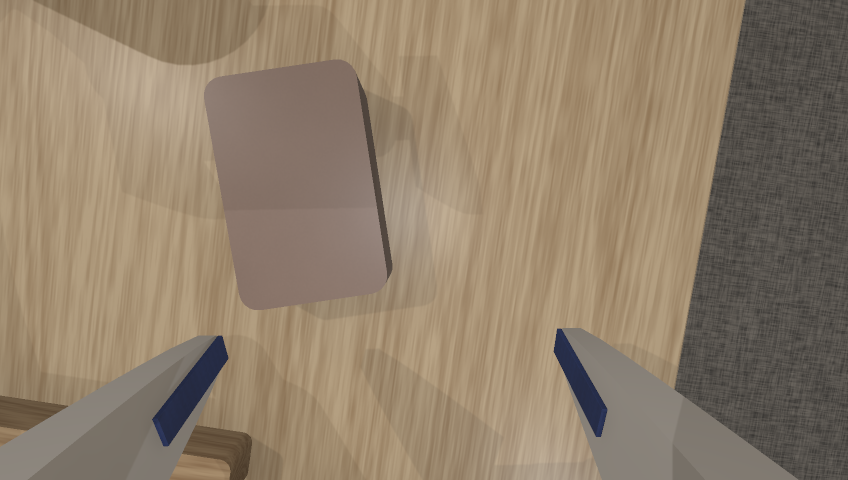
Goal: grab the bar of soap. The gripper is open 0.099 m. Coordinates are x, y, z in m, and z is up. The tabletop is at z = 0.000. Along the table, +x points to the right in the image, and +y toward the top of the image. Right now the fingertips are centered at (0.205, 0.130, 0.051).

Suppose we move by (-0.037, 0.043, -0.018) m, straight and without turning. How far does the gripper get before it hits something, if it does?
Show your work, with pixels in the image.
Path of the gripper's tip: (390, 343) to (287, 201)
Height above the table: 0.051 m to 0.034 m
Nothing is in the way.
Answer: All the way

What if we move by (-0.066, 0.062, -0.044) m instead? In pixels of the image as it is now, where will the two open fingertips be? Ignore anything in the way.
(116, 160) and (358, 156)

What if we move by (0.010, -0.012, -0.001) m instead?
(261, 382) and (584, 376)
